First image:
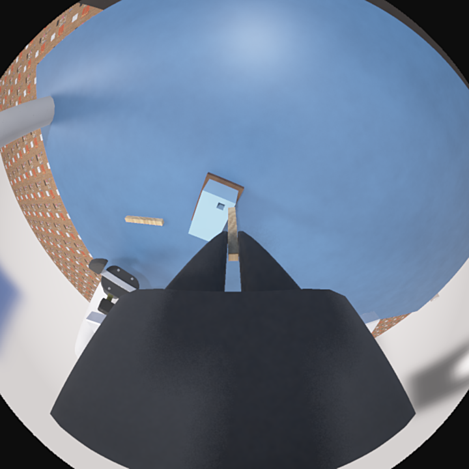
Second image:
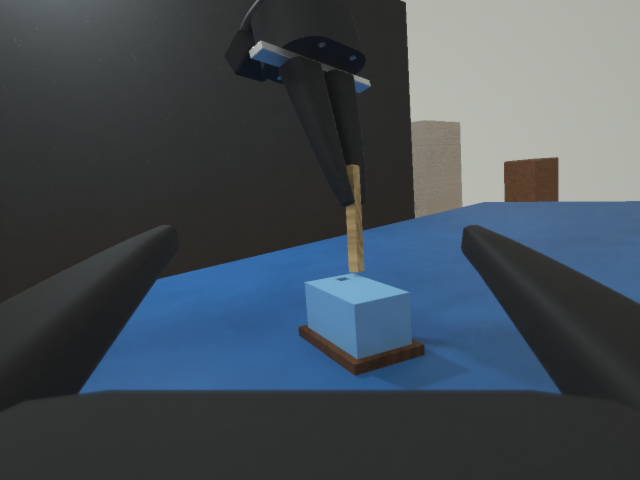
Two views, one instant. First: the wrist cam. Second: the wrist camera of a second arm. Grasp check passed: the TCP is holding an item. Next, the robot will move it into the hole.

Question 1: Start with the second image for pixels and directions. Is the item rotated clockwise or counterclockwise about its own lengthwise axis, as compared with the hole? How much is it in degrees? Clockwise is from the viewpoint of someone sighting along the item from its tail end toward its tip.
Can't tell exactly from this view: probably between 16° counterclockwise and 53° counterclockwise. A closer look or another angle would help.

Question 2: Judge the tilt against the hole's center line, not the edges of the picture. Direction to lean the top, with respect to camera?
Toward the camera.

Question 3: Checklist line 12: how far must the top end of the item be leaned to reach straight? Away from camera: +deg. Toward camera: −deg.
-10°

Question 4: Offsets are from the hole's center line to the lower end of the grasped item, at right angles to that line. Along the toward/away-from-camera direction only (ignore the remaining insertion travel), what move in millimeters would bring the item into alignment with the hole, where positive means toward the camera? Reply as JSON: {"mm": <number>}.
{"mm": 8}

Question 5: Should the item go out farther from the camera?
No

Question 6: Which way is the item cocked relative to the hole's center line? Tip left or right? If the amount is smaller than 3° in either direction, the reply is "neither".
neither

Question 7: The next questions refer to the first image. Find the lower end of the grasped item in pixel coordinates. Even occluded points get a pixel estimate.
(231,210)

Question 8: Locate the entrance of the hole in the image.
(220,206)

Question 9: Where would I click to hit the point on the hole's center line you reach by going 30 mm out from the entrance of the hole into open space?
(215,223)

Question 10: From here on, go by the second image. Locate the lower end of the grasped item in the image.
(356,272)

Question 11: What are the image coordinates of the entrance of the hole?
(343,278)

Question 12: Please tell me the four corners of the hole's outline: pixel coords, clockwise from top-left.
(335,278), (345,276), (351,279), (341,280)

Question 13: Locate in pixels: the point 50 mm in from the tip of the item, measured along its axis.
(353,199)

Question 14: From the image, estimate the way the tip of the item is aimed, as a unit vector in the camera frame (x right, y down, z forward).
[0.05, 1.00, -0.01]

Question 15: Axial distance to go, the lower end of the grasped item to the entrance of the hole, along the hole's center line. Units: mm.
2 mm

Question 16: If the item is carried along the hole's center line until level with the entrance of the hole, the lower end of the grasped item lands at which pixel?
(356,275)

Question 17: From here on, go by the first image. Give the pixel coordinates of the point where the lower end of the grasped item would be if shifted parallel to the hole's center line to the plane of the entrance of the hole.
(231,209)
